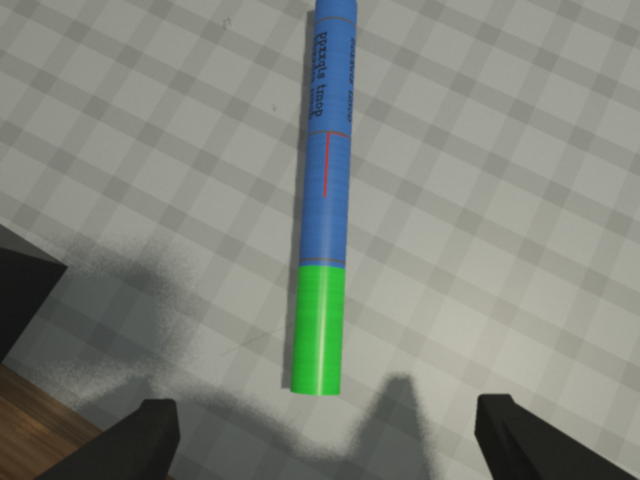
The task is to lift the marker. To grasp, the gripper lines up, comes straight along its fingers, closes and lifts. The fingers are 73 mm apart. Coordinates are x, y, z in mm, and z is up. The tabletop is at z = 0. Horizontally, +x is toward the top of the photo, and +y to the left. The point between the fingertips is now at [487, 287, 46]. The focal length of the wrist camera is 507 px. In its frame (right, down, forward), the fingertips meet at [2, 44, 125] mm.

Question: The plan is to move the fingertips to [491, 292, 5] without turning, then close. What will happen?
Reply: It's held firmly, and lifts cleanly.

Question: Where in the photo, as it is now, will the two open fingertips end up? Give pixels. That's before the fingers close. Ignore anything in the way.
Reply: [199, 384] and [420, 380]
